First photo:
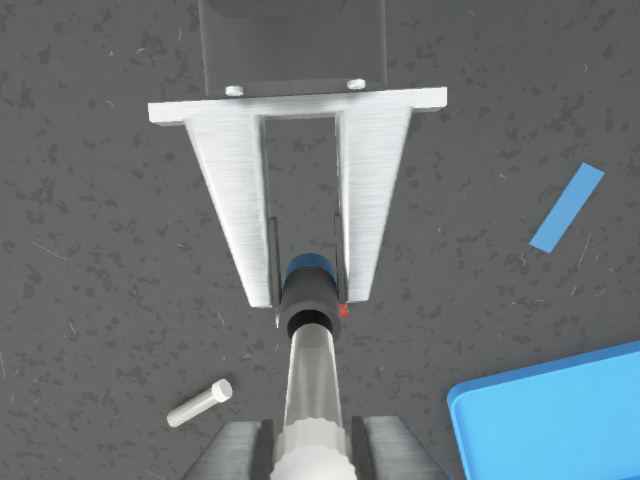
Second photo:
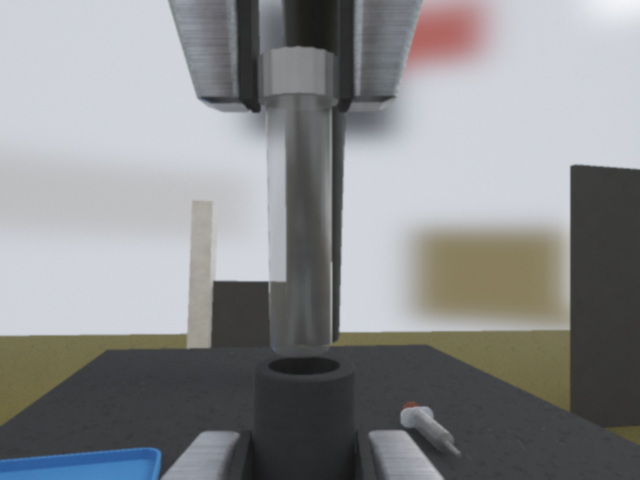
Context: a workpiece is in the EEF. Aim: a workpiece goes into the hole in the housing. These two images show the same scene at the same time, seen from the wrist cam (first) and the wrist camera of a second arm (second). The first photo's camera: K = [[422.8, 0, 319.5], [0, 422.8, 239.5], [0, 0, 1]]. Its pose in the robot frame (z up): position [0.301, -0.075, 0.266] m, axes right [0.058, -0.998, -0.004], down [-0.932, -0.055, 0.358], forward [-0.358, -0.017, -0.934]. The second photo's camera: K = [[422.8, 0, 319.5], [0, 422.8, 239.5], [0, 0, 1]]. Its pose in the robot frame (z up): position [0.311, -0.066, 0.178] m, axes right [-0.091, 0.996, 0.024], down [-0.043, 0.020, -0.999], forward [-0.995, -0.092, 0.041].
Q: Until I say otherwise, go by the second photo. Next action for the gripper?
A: Swing the workpiece's tail end 8° away from the camera, pivoting on its leading end. Shift the workpiece 0.6 mm right and 2.3 mm toward the camera. Then slide it straight in.
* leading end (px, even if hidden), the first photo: [312, 341]
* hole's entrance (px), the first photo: [309, 329]
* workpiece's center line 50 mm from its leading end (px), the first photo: [313, 465]
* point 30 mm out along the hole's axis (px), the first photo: [309, 400]
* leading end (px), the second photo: [301, 347]
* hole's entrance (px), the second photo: [304, 365]
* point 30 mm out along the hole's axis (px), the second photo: [304, 208]
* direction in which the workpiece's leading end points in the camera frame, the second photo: [0.01, 0.99, 0.11]
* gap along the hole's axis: 2.8 mm
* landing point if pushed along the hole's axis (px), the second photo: [301, 362]
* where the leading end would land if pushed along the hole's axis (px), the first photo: [312, 335]
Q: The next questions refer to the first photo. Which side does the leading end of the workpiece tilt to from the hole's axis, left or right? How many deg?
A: 0°
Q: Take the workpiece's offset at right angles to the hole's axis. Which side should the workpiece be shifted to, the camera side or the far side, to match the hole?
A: The camera side, 2.3 mm.
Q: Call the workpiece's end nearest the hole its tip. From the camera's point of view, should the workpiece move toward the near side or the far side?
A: Toward the near side.
